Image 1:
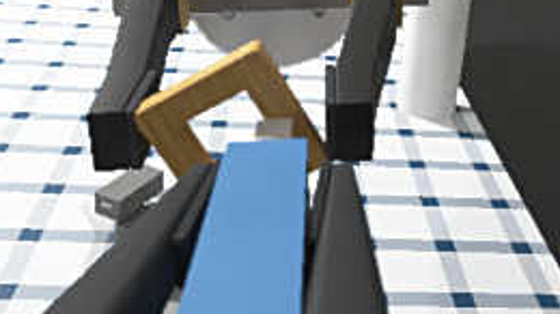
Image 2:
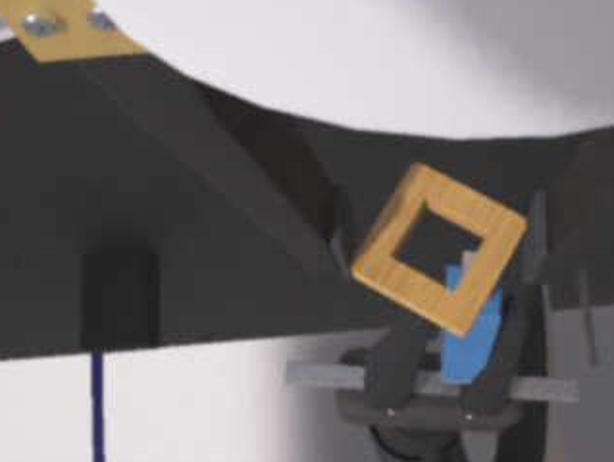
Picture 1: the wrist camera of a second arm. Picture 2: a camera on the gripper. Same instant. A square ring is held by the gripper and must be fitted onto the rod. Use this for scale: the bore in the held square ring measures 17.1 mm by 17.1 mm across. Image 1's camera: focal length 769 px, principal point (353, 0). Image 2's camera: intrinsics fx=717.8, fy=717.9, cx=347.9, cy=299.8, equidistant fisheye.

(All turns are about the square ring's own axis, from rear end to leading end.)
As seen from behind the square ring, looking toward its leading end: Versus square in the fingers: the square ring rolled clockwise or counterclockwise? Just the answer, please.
clockwise
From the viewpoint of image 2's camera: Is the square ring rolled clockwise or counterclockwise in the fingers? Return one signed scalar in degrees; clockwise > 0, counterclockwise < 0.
+28
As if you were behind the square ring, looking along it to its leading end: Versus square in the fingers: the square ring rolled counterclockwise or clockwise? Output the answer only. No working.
clockwise
